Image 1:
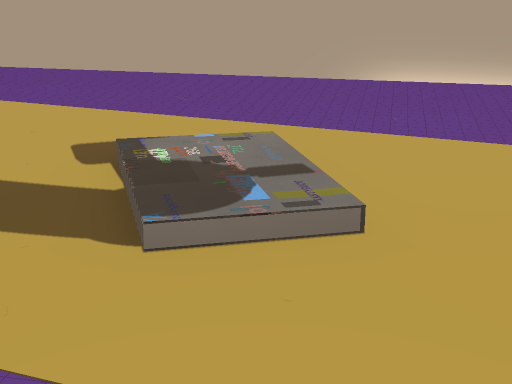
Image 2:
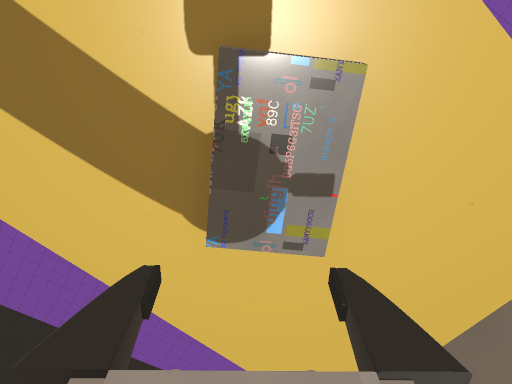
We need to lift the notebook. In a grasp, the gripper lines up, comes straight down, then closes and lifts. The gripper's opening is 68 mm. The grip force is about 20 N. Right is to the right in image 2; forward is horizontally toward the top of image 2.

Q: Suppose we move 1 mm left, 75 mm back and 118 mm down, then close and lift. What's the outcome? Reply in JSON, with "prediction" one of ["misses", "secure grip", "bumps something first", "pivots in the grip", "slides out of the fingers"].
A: {"prediction": "misses"}

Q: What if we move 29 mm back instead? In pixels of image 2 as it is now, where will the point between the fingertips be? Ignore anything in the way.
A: [246, 327]

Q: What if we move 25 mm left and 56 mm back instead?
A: [192, 371]

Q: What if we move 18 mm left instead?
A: [200, 274]

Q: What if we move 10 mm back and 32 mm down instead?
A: [246, 250]

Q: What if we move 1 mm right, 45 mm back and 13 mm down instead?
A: [248, 333]

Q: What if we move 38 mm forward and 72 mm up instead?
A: [238, 345]

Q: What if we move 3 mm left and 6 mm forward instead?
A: [236, 261]

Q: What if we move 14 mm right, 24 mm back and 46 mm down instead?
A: [272, 258]
